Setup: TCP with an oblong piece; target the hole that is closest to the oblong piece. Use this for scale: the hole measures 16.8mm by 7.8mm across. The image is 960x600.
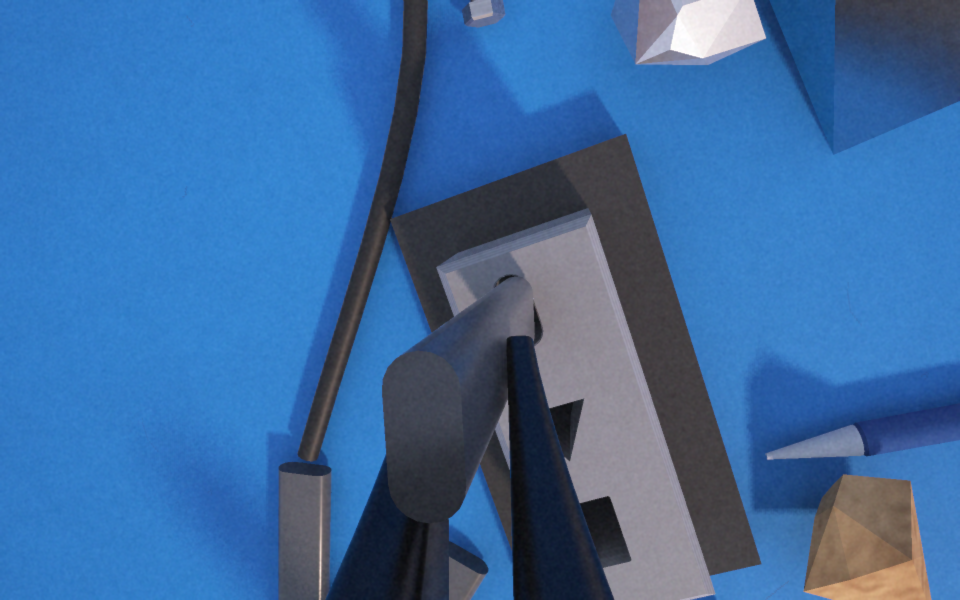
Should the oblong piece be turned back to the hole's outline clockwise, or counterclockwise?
counterclockwise
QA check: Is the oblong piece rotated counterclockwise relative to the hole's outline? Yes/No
No
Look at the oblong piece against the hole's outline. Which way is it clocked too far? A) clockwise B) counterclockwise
A
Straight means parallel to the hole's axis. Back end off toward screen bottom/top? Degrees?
Toward screen top, 4°
